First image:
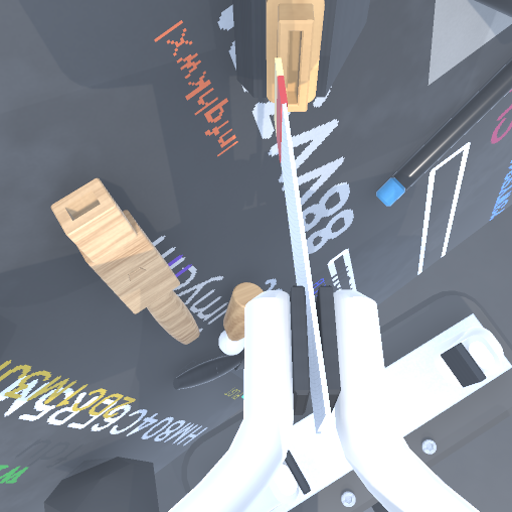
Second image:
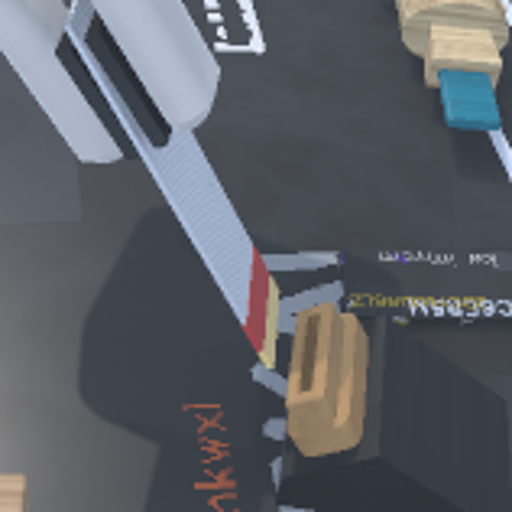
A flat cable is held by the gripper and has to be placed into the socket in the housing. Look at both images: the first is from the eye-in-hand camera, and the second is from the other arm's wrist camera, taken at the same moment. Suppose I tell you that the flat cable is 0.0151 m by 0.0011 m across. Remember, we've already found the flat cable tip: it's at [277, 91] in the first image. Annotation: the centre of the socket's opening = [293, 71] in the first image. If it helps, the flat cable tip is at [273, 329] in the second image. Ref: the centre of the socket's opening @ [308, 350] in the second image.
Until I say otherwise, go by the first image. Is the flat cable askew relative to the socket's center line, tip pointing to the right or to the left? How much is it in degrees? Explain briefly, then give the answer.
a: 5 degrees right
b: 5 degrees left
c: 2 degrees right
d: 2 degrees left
Tip at [277, 91]
50 mm back along its center line: [314, 362]
If it were straight, that would be at [283, 354]
The difference has a component of 30.4 px to the right
At about 7.42 px/mm, that's 30.4 / 7.42 = 4.1 mm
Its back end leans asin(4.1 / 50) = 5° that way, so its tip points to the left
=> b

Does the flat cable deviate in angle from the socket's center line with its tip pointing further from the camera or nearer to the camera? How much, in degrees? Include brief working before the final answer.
Tip at [277, 91]
50 mm back along its center line: [314, 362]
If it were straight, that would be at [283, 354]
The difference has a component of 12.0 px further from the camera
At about 2.69 px/mm, that's 12.0 / 2.69 = 4.5 mm
Its back end leans asin(4.5 / 50) = 5° that way, so its tip points nearer to the camera
=> 5 degrees nearer

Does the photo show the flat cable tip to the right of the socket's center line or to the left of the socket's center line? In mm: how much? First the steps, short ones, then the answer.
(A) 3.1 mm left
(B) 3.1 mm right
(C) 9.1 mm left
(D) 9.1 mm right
Tip at [277, 91], socket at [293, 71]
Gap along the axis ≈ 5.7 mm
Pushed straight in, it lands at [276, 70]
Its miss has a component of 17.0 px to the left
Scale that way ≈ 5.4 px/mm
Offset = 17.0 / 5.4 = 3.1 mm
=> A

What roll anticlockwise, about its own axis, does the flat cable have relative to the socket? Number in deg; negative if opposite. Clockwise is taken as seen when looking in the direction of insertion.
1

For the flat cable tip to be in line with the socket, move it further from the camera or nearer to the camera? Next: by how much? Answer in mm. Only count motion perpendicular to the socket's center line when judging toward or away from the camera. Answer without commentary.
0.4 mm further

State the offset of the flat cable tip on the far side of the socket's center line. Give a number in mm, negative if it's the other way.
-0.4

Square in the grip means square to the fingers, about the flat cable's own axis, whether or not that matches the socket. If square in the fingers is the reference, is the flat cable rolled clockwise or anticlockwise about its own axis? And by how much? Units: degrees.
1 degree anticlockwise
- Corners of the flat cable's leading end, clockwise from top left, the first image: [274, 58], [281, 57], [279, 120], [274, 120]
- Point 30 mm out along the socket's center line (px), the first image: [300, 199]
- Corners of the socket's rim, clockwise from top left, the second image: [306, 315], [319, 312], [310, 388], [297, 391]
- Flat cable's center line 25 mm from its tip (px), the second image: [204, 207]
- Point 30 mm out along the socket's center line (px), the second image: [214, 199]
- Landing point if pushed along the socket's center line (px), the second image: [290, 354]

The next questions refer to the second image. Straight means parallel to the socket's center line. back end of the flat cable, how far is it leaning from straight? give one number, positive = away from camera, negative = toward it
-7°

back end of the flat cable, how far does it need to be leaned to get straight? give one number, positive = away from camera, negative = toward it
+7°
